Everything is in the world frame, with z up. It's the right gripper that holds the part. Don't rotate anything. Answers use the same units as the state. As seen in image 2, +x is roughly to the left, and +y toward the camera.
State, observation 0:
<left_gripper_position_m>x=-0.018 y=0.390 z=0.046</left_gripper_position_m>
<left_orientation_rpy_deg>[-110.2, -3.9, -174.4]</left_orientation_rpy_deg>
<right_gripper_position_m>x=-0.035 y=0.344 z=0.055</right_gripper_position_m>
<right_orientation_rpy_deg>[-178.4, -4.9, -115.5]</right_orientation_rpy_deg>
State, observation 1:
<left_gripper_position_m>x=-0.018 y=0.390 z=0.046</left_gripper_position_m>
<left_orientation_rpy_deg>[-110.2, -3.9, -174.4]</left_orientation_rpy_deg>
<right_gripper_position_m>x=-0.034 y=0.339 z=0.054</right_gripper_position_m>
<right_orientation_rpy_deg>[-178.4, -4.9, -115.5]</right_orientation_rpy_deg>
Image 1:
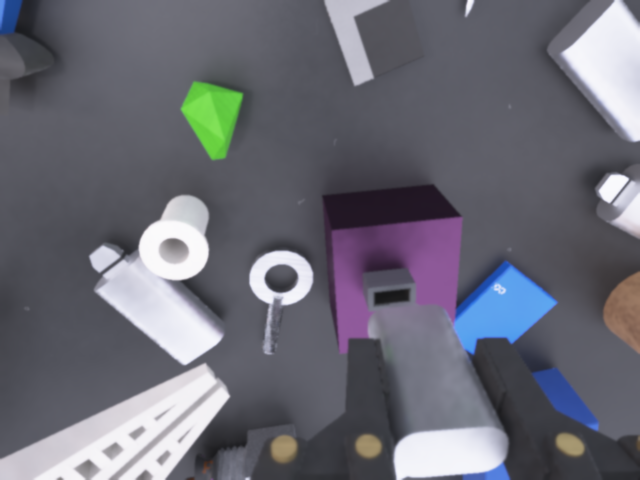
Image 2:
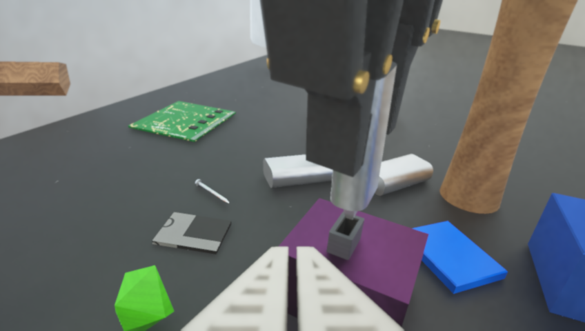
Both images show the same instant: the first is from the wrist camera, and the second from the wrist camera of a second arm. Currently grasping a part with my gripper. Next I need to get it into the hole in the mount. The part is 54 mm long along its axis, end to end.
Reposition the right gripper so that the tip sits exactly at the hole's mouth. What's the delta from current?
x=0.001 y=0.002 z=-0.004
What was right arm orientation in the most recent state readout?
[-178.4, -4.9, -115.5]
